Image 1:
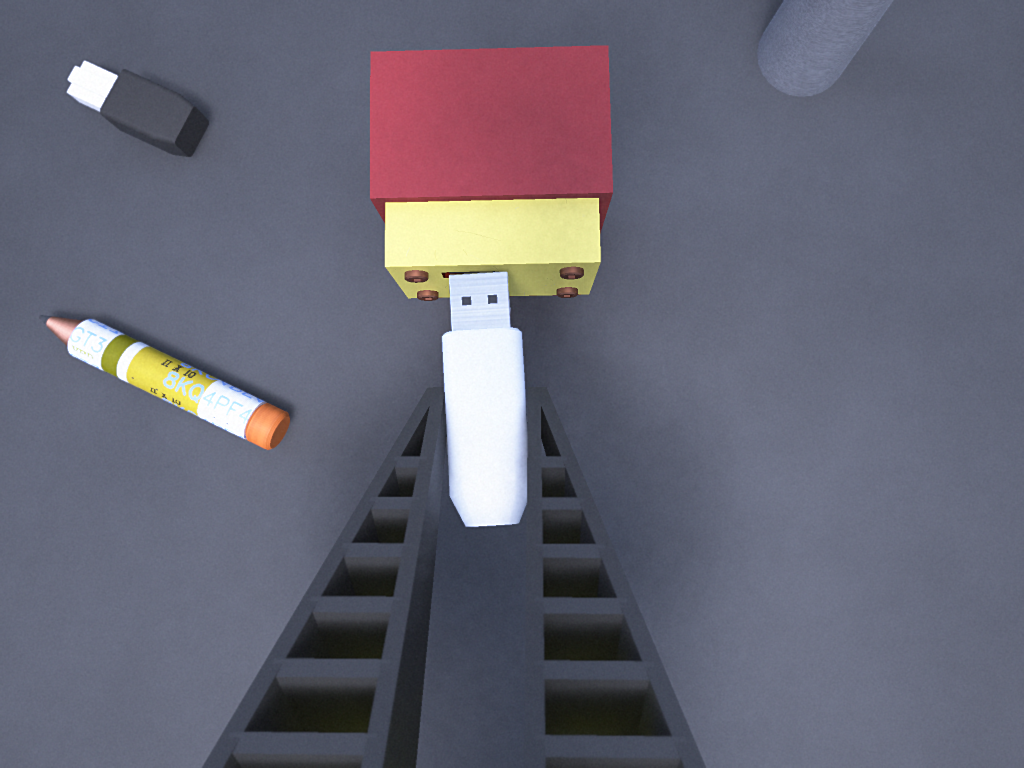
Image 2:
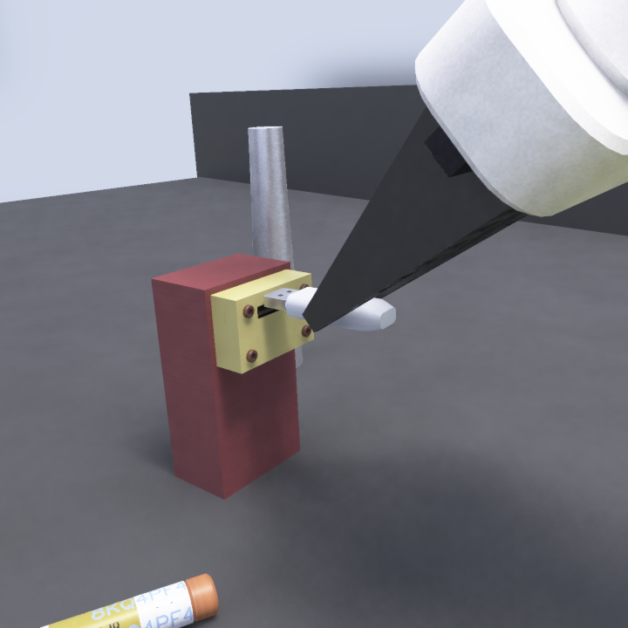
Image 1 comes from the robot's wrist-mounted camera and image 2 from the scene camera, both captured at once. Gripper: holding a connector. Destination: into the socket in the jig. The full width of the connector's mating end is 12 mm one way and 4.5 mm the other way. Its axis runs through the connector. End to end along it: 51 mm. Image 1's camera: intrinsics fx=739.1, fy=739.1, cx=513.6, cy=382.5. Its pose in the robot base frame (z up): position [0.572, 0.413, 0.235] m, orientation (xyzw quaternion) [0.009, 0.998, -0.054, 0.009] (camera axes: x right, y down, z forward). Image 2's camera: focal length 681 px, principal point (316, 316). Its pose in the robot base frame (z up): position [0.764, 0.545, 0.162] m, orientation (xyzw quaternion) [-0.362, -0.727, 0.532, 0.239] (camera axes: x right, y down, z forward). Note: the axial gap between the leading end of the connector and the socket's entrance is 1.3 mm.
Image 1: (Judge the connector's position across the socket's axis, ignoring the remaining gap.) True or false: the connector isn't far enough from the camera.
True
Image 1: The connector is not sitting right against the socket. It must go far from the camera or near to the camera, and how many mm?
Far from the camera, by 5 mm.
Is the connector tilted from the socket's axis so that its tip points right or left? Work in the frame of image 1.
left
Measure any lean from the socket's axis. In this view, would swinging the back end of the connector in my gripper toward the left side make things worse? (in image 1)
No
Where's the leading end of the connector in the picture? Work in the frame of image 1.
(478, 275)
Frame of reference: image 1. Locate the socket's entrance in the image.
(471, 274)
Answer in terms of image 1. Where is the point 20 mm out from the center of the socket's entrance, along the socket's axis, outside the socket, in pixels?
(472, 368)
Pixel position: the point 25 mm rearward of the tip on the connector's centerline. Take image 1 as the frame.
(485, 396)
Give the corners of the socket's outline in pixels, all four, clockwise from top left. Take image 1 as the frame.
(440, 272), (500, 271), (500, 276), (443, 278)
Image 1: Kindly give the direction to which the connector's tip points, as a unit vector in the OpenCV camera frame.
[-0.06, -0.99, 0.11]
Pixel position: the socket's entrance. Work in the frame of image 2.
(268, 308)
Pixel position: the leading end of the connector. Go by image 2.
(273, 297)
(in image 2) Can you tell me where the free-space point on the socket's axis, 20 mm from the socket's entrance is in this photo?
(308, 317)
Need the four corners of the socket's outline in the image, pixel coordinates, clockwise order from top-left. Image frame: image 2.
(257, 306), (278, 298), (279, 310), (257, 319)
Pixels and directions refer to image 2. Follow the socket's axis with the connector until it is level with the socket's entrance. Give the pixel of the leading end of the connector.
(271, 296)
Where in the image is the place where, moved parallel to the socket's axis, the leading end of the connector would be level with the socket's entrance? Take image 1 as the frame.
(478, 269)
